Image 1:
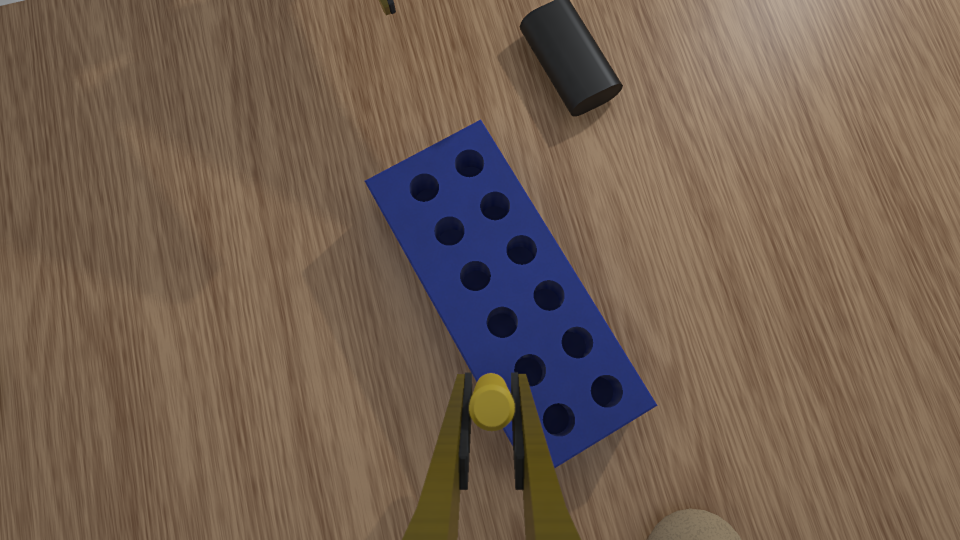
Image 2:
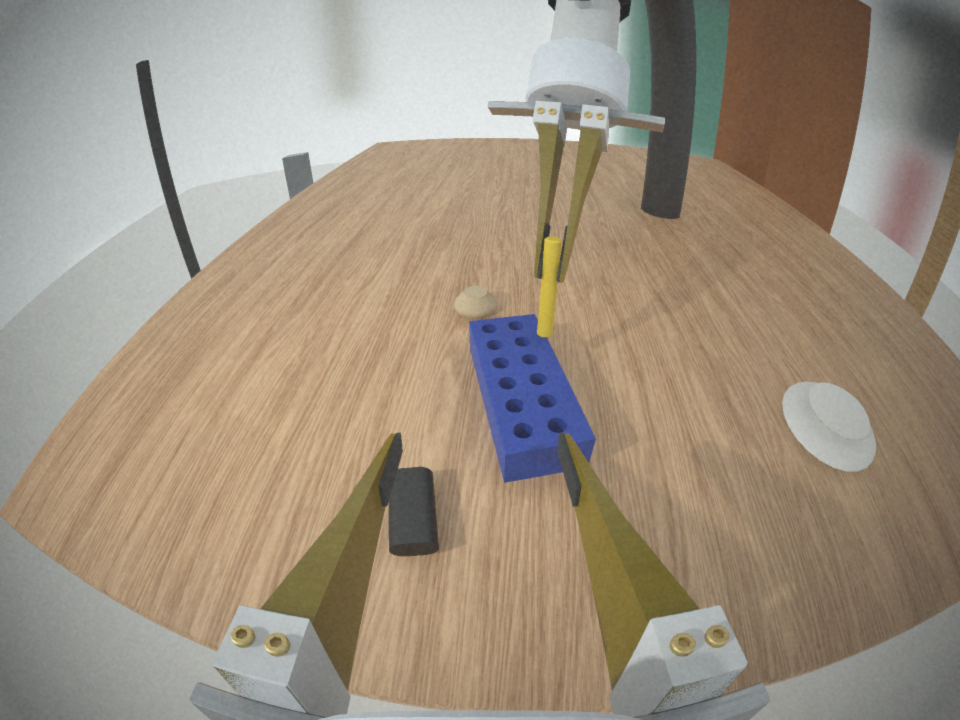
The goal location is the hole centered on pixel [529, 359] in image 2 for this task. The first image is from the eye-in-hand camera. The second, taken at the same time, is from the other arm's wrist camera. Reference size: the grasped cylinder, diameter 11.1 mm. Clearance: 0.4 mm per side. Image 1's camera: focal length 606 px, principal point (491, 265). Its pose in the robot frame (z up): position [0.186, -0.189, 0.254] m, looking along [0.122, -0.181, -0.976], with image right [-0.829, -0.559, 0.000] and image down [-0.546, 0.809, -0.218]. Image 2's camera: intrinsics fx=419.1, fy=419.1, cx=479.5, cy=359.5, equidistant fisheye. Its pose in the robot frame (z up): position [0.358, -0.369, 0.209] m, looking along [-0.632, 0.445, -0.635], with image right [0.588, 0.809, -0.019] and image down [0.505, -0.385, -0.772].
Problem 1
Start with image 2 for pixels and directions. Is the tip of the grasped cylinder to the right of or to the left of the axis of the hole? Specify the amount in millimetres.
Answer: Right, 8.8 mm

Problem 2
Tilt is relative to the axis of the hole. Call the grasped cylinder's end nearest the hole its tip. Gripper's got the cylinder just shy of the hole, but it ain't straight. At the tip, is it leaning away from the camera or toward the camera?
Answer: Toward

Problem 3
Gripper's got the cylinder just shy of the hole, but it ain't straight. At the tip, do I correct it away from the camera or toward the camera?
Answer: Away

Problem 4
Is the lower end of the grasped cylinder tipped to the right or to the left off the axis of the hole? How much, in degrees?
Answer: Left, 1 degree

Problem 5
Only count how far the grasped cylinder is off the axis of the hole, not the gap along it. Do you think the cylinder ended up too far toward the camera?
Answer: No

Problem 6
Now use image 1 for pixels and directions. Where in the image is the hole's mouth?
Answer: (502, 322)

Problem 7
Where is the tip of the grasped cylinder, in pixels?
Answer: (491, 388)

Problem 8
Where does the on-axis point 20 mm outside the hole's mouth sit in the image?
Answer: (503, 314)

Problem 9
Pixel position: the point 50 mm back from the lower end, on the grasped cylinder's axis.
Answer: (491, 400)

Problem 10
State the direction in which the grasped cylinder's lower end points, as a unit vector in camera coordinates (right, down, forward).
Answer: [0.00, 0.14, 0.99]

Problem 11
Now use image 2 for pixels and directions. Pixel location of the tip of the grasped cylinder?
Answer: (544, 334)

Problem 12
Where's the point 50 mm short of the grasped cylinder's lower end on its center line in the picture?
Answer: (550, 270)

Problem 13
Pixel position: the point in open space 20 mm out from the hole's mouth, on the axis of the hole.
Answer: (531, 335)

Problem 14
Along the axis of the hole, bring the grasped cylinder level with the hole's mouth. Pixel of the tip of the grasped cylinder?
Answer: (544, 340)

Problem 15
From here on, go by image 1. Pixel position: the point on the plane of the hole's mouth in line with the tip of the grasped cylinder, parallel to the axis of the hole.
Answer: (491, 388)

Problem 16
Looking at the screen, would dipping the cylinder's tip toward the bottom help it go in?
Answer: Yes

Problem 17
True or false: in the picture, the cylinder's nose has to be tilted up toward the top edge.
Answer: False

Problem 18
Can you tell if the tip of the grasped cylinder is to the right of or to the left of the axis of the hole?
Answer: Left
